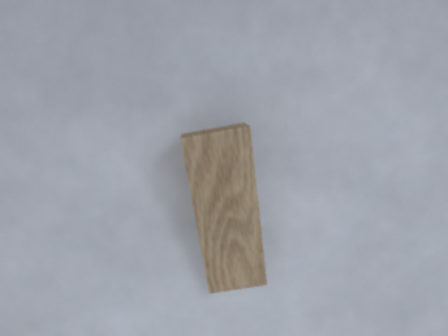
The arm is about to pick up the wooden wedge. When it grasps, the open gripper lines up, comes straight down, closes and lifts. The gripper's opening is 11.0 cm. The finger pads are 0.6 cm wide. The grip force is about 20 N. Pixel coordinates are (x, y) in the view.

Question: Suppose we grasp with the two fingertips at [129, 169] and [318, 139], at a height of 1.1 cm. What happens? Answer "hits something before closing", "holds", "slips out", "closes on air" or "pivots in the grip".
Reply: holds
